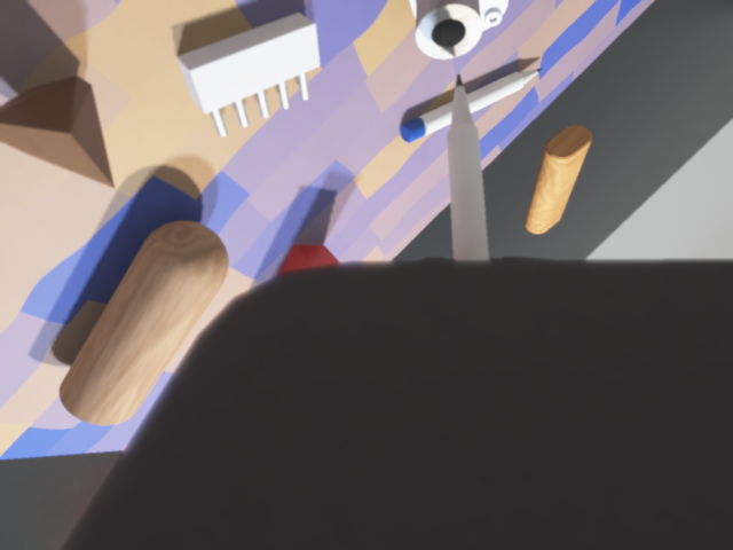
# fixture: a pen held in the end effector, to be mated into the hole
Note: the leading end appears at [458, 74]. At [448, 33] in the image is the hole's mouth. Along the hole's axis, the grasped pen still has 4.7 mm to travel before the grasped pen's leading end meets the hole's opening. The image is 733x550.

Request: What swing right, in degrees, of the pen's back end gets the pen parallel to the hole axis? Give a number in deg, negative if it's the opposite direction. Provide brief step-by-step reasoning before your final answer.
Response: Leading end at [458, 74]
50 mm back along its center line: [469, 230]
If it were straight, that would be at [467, 227]
The difference has a component of 2.1 px right
At about 3.84 px/mm, that's 2.1 / 3.84 = 0.5 mm
Its back end leans asin(0.5 / 50) = 1° that way, so its leading end points left
So: -1

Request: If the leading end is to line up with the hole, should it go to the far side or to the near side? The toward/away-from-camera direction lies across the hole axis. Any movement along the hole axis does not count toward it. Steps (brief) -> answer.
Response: Leading end at [458, 74], hole at [448, 33]
Gap along the axis ≈ 4.7 mm
Pushed straight in, it lands at [457, 62]
Its miss has a component of 29.8 px to the far side
Scale that way ≈ 2.68 px/mm
Offset = 29.8 / 2.68 = 11.1 mm
So: Near side

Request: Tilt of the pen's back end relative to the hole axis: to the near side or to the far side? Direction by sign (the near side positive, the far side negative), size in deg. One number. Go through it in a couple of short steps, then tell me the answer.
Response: If it were straight, the pen would be seen about 48° from end-on
It's seen about 51° from end-on
Its back end leans 51 - 48 = 3° to the far side, so its leading end points to the near side
So: -3

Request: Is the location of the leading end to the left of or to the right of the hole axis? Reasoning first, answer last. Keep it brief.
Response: Leading end at [458, 74], hole at [448, 33]
Gap along the axis ≈ 4.7 mm
Pushed straight in, it lands at [457, 62]
Its miss has a component of 7.8 px right
Scale that way ≈ 3.53 px/mm
Offset = 7.8 / 3.53 = 2.2 mm
So: Right
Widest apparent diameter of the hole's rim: 37 px
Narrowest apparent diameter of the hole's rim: 28 px
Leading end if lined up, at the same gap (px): [449, 47]
